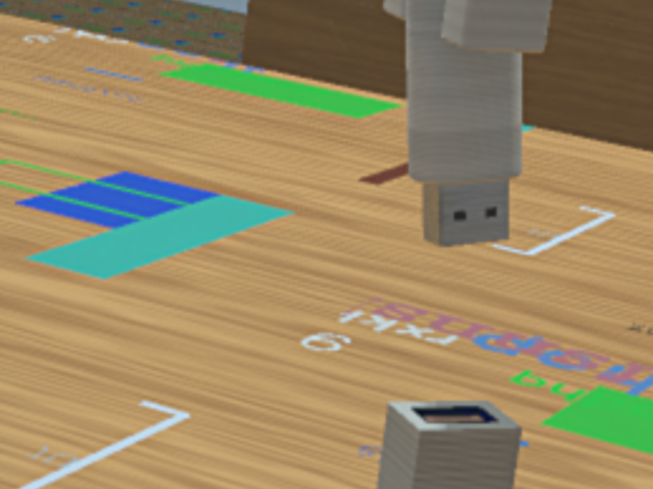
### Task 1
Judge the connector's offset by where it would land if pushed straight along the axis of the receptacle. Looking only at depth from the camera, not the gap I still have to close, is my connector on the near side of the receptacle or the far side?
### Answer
It's on the far side.

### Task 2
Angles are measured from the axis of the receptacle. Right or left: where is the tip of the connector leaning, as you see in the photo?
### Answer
right

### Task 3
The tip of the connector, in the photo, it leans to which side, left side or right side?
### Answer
right

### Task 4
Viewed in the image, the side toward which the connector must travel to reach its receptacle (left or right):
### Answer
Right

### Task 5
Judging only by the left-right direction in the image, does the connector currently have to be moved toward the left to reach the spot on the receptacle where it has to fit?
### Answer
No
